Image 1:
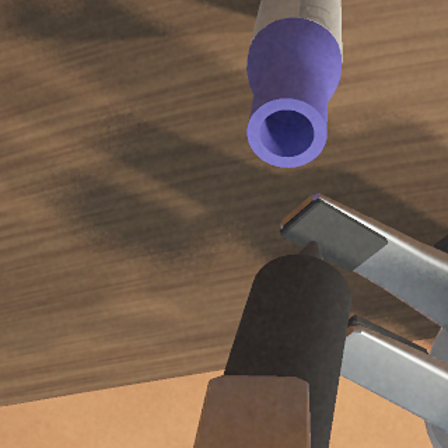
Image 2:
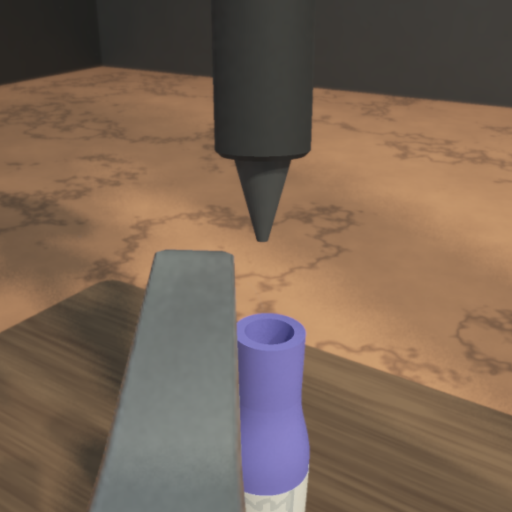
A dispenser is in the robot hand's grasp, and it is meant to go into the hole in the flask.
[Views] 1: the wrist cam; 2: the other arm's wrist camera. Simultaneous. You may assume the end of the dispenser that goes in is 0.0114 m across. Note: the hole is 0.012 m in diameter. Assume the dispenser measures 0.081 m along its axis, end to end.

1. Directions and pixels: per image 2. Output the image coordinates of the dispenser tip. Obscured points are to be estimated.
(262, 240)
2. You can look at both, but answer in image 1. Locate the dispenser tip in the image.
(313, 245)
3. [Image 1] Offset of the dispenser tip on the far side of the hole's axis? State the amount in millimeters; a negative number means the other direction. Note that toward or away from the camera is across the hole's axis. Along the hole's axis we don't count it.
9.7
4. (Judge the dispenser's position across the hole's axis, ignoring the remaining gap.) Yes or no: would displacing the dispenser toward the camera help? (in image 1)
Yes
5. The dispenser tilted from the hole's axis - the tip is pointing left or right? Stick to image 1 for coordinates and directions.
right
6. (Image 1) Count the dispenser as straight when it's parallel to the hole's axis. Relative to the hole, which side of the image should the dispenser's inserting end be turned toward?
Left
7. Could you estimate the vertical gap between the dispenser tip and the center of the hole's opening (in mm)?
28.2 mm
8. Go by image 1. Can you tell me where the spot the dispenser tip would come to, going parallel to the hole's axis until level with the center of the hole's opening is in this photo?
(316, 173)
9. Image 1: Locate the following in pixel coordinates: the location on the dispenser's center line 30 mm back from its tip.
(291, 338)
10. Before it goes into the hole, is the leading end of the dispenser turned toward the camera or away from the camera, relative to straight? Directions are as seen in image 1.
away
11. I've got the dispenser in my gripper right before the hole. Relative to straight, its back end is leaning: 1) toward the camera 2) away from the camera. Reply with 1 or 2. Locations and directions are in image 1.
1
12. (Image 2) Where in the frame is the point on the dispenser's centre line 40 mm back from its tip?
(263, 18)
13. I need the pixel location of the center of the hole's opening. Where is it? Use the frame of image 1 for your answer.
(286, 133)
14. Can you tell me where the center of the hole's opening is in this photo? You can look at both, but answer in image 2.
(269, 331)
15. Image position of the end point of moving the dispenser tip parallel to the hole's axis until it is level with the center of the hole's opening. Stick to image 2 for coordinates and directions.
(258, 358)
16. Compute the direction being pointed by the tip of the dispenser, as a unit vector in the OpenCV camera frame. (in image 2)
[0.01, 0.92, 0.39]
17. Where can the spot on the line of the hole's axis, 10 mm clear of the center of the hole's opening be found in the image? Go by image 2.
(271, 294)
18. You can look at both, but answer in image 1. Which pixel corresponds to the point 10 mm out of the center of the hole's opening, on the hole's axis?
(284, 155)
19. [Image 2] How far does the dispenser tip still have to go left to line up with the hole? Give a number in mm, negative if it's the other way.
-2.3
